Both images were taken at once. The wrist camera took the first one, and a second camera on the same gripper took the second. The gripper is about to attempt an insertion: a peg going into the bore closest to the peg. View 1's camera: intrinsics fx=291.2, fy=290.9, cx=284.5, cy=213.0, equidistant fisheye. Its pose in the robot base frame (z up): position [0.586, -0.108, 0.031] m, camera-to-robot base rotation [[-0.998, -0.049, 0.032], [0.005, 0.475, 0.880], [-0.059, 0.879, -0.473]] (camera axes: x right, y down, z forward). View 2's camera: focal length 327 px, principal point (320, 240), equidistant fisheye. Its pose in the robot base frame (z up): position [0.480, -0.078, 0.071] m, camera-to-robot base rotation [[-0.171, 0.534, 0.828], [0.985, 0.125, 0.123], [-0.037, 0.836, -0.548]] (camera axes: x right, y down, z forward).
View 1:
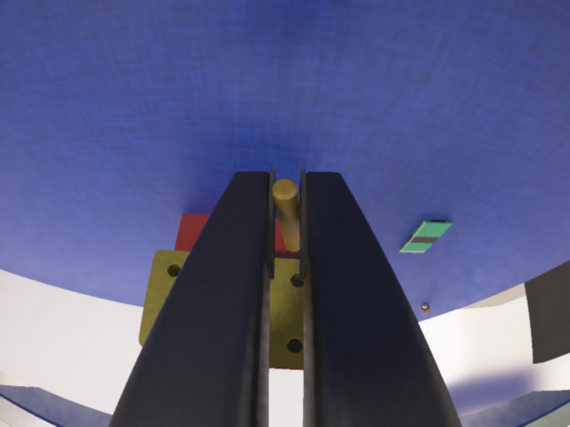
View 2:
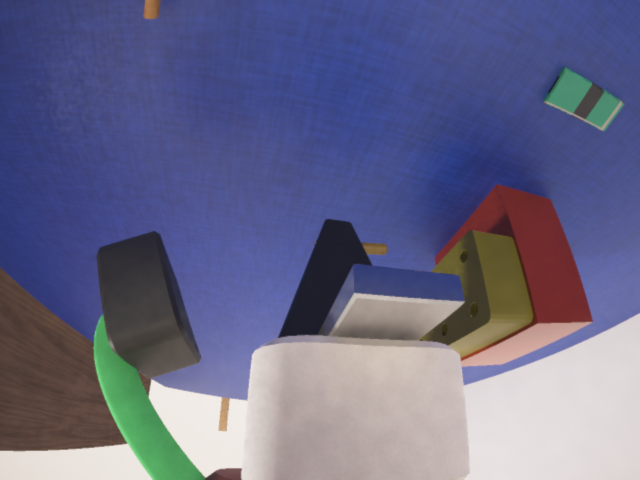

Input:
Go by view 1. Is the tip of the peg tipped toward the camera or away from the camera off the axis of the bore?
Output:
Away
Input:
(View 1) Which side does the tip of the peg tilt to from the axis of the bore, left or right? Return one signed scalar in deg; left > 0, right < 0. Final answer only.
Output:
-4
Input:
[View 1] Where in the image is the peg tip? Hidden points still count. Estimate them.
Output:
(293, 244)
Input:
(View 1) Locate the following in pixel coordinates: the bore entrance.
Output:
(298, 279)
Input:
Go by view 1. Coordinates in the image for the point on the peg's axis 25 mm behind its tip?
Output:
(286, 198)
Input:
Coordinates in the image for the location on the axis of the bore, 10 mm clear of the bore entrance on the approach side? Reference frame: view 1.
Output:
(299, 272)
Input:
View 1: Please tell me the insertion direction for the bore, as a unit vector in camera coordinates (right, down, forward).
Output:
[0.00, 0.47, 0.88]
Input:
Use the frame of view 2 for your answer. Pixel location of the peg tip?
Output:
(386, 249)
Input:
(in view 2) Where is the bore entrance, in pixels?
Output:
(463, 256)
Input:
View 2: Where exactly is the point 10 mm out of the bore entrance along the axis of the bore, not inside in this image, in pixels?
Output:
(444, 253)
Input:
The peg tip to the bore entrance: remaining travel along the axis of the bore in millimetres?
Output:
36.2 mm
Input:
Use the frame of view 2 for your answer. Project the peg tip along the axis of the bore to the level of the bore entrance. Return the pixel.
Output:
(460, 258)
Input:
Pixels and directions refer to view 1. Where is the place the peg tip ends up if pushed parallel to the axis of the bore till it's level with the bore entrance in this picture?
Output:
(291, 279)
